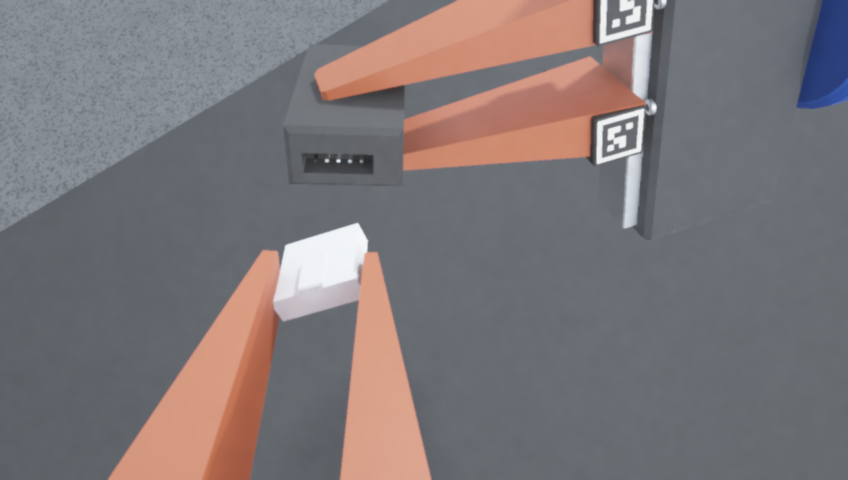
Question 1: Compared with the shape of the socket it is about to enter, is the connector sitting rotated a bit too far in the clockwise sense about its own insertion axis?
No
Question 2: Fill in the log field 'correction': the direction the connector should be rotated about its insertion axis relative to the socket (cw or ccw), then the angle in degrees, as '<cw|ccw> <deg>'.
cw 22.1
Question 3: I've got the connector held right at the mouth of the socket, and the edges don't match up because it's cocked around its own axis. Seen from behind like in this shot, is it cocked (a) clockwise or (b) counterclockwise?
b
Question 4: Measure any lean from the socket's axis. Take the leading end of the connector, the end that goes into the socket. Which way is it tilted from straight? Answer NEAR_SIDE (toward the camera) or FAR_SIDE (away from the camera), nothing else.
NEAR_SIDE
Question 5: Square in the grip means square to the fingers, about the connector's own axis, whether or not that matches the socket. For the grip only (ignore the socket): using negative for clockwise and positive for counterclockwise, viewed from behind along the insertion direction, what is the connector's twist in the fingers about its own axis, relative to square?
22.1°
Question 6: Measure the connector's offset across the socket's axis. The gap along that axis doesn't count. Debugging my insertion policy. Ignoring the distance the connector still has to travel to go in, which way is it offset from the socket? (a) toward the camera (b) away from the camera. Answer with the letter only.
b
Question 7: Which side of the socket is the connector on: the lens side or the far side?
the far side
